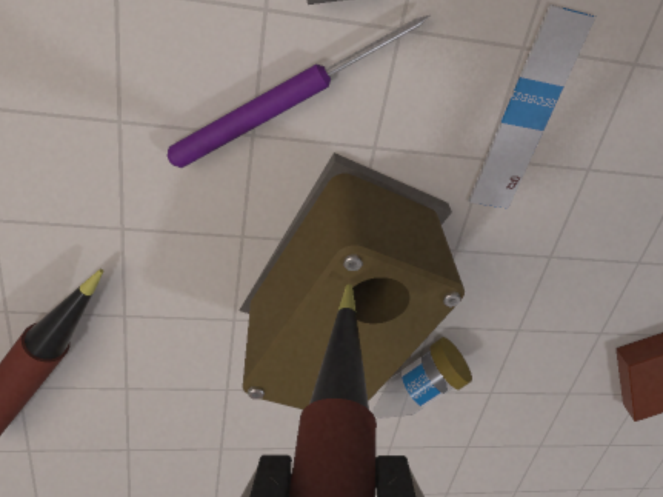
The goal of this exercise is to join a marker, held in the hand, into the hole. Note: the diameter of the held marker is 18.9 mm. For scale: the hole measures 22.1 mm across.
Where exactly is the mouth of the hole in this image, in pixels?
(377, 301)
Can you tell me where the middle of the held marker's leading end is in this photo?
(349, 286)
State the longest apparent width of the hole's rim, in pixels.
66 px
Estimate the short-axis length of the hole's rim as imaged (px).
45 px
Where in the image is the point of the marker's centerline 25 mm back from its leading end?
(343, 353)
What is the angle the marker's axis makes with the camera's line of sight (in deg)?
47°
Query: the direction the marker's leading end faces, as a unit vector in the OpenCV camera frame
[0.06, -0.54, 0.84]
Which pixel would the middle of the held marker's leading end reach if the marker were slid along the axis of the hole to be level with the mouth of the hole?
(348, 280)
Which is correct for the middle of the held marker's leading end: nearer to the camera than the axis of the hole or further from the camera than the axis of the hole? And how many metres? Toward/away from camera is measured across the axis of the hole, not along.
nearer, 0.0116 m
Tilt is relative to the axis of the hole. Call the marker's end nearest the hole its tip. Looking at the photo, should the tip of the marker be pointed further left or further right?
It should be pointed further left.
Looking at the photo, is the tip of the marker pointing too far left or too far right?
It's pointing too far right.
